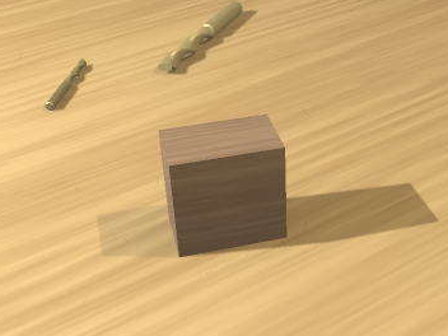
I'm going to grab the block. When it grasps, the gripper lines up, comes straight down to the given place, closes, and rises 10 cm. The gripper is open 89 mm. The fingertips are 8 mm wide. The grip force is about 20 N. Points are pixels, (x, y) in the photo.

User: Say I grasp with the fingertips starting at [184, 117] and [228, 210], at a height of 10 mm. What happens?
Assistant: A finger hits the block on the way in.
